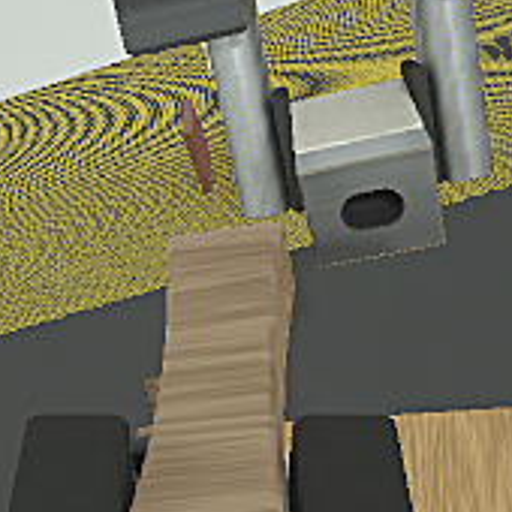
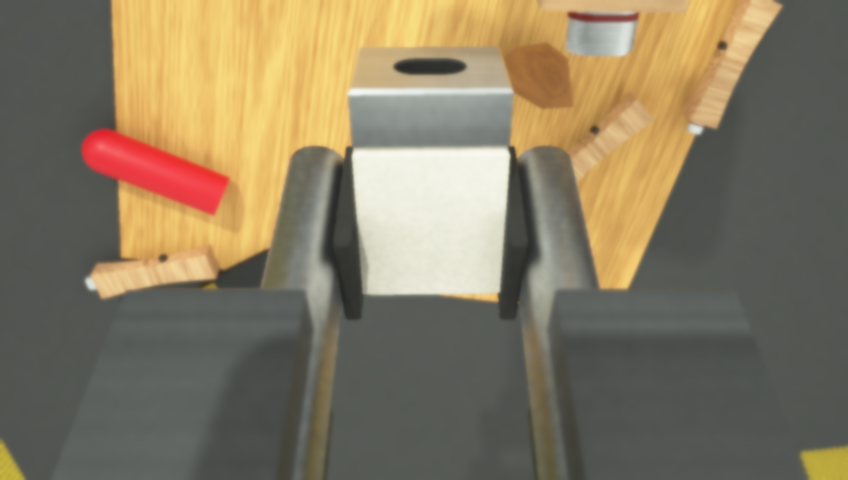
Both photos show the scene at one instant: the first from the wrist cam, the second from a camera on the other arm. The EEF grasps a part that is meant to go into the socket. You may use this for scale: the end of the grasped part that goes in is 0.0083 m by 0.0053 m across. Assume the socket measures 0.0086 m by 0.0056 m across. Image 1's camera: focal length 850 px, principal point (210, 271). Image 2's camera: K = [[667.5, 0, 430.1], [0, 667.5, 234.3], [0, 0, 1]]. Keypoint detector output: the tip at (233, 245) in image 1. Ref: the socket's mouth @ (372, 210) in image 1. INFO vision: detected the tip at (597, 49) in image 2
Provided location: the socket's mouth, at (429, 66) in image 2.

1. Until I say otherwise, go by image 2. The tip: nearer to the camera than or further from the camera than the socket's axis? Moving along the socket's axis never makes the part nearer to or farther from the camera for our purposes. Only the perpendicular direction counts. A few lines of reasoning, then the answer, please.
Image 2: tip at (597, 49), socket at (429, 66)
Image 1: tip at (233, 245), socket at (372, 210)
Let g be the gap along the axis, d the offset away from image 2's camera, and s the offset to the right in image 2
s ≈ 20.4 mm
In image 2 it looks 1.9 mm out along the axis: 0.94 g + 0.33 d - 0.04 s = 1.9
In image 1 it looks -0.2 mm out along the axis: 0.46 g + 0.87 d - 0.18 s = -0.2
Solving: g = 1.8 mm, d = 3.0 mm
Answer: Further

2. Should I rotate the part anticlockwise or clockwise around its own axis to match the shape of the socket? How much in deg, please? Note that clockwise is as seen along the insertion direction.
Anticlockwise, 3°

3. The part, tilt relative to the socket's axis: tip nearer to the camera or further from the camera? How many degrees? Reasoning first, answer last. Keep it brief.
If it were straight, the part would be seen about 72° from end-on
It's seen about 73° from end-on
Its rear end leans 73 - 72 = 1° further from the camera, so its tip points nearer to the camera
Answer: Nearer, 1°
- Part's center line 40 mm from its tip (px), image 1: (221, 429)
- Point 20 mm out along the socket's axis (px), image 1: (391, 282)
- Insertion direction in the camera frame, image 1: [0.05, -0.51, 0.86]
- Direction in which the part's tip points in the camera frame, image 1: [0.05, -0.51, 0.86]
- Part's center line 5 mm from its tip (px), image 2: (603, 7)
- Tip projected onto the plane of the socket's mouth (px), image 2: (595, 64)
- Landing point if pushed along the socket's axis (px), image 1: (233, 238)

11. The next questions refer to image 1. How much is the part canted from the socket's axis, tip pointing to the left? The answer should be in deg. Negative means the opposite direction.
0

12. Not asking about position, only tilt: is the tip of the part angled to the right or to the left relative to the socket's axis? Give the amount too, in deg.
0°
